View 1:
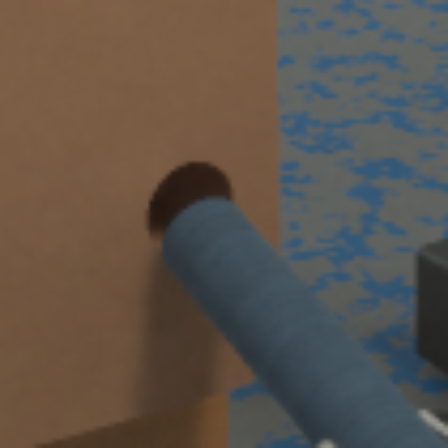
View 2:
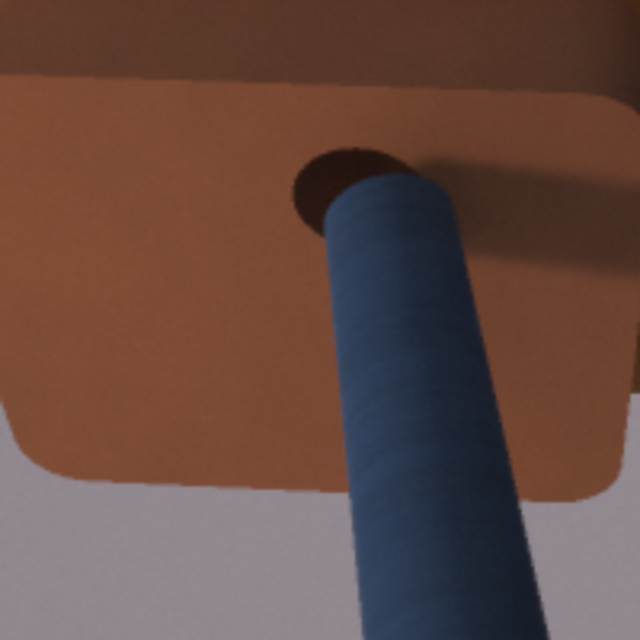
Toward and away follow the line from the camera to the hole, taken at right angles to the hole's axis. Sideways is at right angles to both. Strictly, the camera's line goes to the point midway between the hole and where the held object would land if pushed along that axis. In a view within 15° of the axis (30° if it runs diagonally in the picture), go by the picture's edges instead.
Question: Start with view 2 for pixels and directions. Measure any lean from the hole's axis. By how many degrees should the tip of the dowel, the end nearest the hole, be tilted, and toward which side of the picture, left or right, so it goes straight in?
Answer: 13° to the right
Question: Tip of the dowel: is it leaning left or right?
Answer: Left.
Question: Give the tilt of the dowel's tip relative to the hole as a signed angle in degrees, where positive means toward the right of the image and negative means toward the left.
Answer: -13°
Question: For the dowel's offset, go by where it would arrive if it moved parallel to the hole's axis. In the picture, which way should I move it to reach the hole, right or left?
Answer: left
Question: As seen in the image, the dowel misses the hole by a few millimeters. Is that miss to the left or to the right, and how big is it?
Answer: To the right, 2.7 mm
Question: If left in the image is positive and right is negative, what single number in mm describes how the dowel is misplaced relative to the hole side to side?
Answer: -2.7 mm
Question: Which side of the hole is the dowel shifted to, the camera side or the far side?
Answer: The camera side, 0.7 mm.
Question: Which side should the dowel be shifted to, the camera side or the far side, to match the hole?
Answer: The far side, 0.7 mm.
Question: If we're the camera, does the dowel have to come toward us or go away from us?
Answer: away from us
